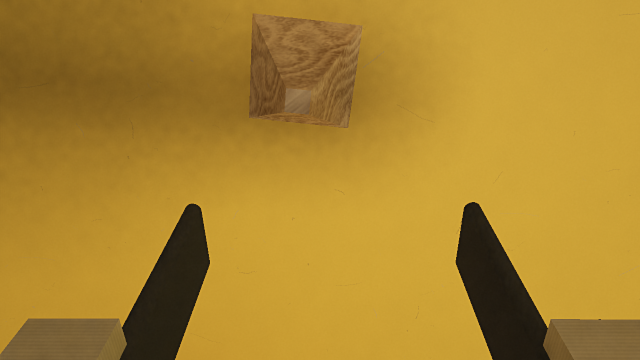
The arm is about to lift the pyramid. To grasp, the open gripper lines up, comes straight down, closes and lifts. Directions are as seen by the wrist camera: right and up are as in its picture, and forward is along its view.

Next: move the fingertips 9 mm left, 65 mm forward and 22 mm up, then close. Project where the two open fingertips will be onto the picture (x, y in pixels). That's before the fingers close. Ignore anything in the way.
(225, 160) and (385, 159)

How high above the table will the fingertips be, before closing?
22 mm

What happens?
The fingers miss it, and close on air.

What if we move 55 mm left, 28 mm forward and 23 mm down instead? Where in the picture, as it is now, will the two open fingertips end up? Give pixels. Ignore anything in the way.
(51, 301) and (251, 301)

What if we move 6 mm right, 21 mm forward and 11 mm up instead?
(245, 189) and (458, 188)

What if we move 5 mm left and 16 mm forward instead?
(200, 229) and (422, 229)

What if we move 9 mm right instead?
(242, 236) and (496, 236)
